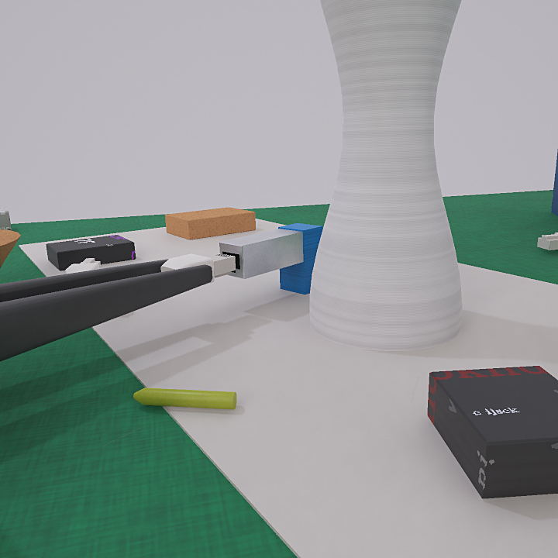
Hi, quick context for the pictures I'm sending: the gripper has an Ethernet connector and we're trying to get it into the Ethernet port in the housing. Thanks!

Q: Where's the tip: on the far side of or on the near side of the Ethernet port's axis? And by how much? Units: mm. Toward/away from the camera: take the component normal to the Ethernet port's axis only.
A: 0 mm
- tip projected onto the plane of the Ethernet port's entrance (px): (231, 260)
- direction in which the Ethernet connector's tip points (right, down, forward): [0.68, -0.21, 0.70]
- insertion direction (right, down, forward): [0.68, -0.21, 0.70]
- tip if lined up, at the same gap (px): (227, 261)

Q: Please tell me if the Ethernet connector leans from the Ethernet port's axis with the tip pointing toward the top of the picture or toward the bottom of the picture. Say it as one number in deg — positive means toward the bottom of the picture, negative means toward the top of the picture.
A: 0
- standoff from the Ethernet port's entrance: 2 mm
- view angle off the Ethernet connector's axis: 51°

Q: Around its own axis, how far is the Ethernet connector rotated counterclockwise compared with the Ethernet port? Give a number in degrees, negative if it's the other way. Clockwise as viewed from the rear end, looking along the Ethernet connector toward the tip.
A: 0
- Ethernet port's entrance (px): (231, 260)
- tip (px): (227, 261)
